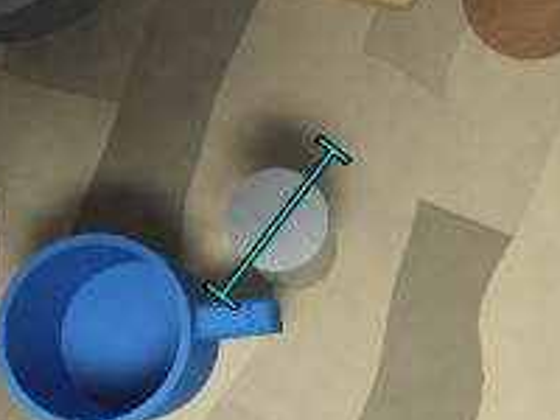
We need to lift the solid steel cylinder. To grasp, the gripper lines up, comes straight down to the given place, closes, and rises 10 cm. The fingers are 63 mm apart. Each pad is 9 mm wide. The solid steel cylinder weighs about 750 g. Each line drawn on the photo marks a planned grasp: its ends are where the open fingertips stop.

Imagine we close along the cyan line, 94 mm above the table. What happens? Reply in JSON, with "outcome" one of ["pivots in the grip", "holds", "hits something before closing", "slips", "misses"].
{"outcome": "holds"}
